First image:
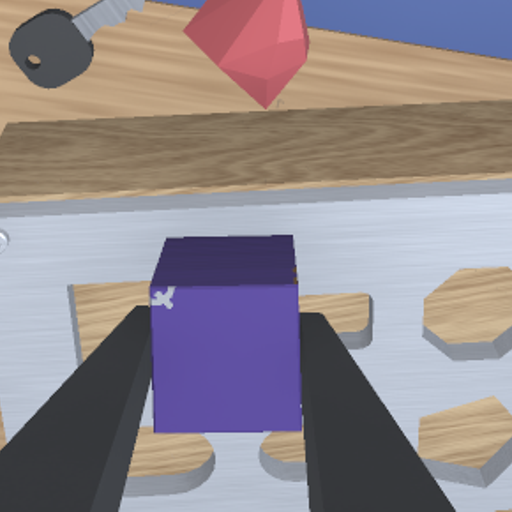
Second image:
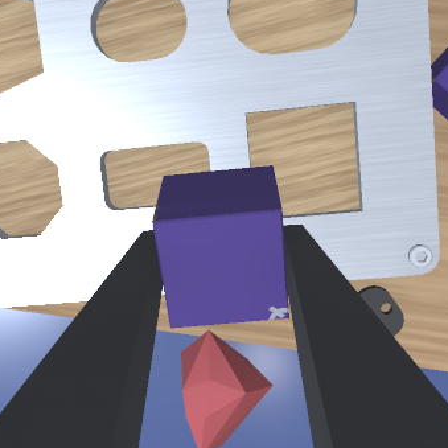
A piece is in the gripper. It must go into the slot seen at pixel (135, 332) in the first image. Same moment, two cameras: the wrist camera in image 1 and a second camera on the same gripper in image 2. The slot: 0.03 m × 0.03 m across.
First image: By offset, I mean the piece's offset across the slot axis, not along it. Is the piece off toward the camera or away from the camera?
toward the camera

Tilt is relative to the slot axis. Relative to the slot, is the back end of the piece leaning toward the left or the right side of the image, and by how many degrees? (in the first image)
Toward the left side, 4 degrees

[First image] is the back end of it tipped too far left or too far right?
left

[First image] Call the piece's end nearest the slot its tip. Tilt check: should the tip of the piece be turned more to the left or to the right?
left

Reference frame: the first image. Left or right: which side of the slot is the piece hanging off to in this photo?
right

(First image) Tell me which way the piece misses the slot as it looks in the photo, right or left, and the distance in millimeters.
Right, 21.9 millimeters

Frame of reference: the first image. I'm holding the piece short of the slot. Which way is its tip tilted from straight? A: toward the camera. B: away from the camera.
B

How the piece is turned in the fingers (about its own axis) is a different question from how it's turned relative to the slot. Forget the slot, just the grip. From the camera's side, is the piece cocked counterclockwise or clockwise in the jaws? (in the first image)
counterclockwise

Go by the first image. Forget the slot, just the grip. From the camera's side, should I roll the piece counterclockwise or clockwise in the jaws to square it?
clockwise
